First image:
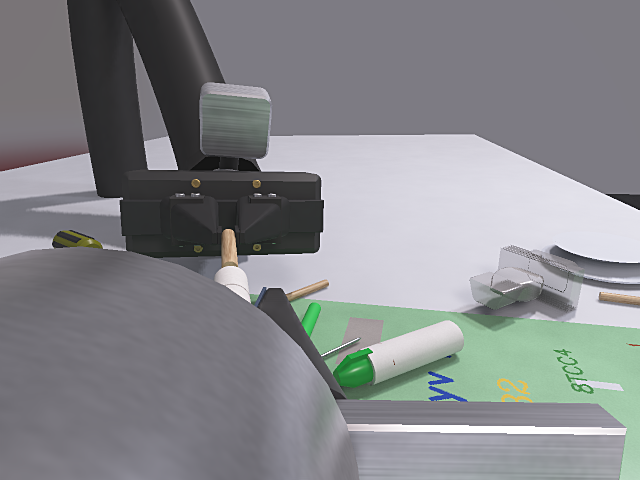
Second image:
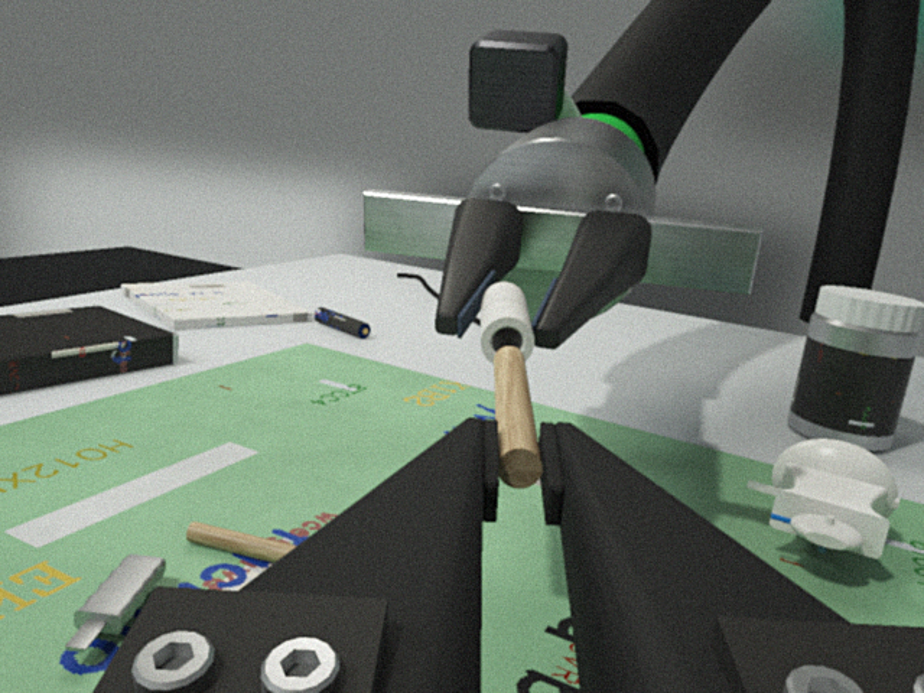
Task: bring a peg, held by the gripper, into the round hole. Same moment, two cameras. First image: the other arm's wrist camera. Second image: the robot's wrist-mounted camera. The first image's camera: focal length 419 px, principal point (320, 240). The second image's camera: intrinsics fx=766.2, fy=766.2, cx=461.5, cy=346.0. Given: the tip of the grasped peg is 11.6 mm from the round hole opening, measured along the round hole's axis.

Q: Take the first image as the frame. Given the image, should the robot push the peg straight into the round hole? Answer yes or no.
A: Yes. It's lined up and straight, so guide it straight in.
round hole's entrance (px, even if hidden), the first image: (230, 281)
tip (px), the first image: (229, 269)
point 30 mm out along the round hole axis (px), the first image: (229, 252)
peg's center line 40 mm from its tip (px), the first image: (228, 237)
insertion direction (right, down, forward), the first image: [0.22, 0.28, -0.94]
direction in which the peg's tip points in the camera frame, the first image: [0.22, 0.28, -0.94]
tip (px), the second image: (509, 361)
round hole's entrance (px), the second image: (507, 342)
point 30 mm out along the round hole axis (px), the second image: (512, 396)
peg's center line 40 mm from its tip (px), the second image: (518, 454)
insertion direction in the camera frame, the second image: [0.03, -0.29, 0.96]
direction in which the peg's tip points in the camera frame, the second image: [0.03, -0.29, 0.96]
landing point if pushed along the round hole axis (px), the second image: (507, 342)
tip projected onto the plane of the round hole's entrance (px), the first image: (230, 281)
